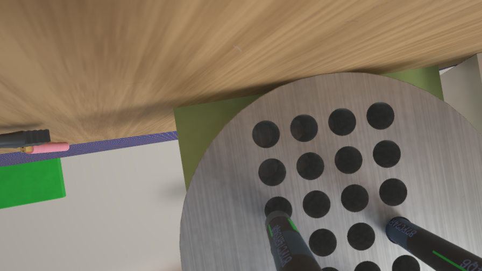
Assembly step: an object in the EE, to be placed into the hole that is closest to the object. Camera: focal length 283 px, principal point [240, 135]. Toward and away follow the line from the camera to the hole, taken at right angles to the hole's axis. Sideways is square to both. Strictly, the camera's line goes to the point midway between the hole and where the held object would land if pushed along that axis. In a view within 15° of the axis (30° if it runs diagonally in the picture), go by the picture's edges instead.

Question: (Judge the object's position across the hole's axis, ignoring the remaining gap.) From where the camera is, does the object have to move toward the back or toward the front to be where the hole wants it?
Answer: front

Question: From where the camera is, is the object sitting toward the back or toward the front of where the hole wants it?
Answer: back

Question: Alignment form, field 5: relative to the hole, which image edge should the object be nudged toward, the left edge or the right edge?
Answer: Right edge

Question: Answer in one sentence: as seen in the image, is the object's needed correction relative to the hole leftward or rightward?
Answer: Its needed correction is rightward.

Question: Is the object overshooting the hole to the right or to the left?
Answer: left
